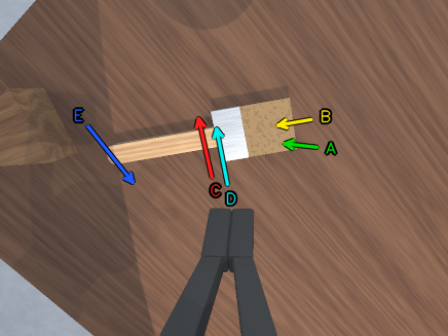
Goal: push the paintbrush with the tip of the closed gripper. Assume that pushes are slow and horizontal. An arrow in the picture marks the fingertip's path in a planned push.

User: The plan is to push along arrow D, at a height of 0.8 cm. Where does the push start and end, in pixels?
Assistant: From (227, 184) to (216, 128)

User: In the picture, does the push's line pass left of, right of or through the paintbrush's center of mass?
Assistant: Through it

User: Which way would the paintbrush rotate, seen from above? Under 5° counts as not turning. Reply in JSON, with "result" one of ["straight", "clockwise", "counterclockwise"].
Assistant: {"result": "straight"}
